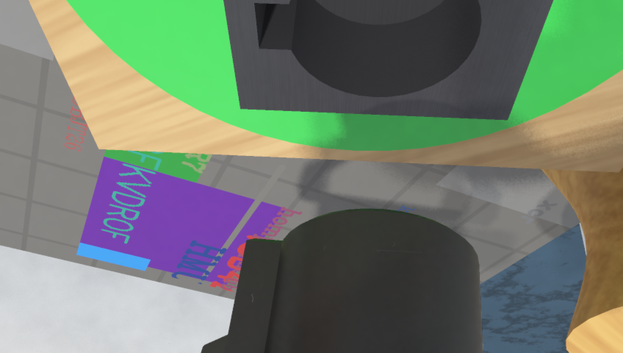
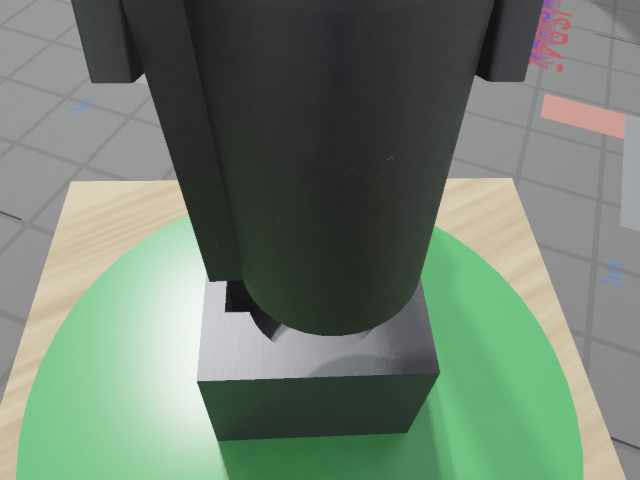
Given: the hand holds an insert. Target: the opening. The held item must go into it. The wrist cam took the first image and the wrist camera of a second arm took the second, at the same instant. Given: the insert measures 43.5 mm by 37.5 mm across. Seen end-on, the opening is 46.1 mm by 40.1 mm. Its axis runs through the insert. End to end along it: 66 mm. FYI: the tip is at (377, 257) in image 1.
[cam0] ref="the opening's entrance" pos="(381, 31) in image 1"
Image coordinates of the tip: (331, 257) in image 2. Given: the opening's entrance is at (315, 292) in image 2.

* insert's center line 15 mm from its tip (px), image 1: (373, 332)
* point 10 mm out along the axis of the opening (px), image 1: (381, 65)
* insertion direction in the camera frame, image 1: [0.06, -0.82, 0.57]
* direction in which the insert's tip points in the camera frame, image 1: [0.11, -0.81, 0.57]
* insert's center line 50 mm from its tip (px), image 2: (336, 41)
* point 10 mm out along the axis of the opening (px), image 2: (316, 273)
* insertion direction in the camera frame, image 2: [-0.05, 0.61, 0.79]
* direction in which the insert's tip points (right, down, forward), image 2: [0.00, 0.61, 0.80]
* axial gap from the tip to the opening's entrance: 43.0 mm
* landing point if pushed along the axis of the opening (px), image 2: (321, 349)
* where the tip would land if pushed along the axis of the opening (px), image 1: (377, 92)
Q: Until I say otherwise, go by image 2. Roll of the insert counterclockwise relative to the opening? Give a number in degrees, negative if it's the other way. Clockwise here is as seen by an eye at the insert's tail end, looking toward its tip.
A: 1.3
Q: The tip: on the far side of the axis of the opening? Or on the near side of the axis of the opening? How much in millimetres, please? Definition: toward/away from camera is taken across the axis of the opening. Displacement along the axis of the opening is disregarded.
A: near side, 18.1 mm
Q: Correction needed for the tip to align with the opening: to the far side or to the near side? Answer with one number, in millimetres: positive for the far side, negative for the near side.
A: 18.1
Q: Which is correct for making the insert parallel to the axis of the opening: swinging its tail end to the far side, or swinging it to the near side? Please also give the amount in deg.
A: far side, 0.4°
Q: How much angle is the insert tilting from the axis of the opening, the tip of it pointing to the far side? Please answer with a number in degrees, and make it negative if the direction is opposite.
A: 0.4
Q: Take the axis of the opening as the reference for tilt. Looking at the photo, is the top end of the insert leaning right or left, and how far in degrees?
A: Left, 2.8°
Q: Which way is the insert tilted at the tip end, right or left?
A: Right
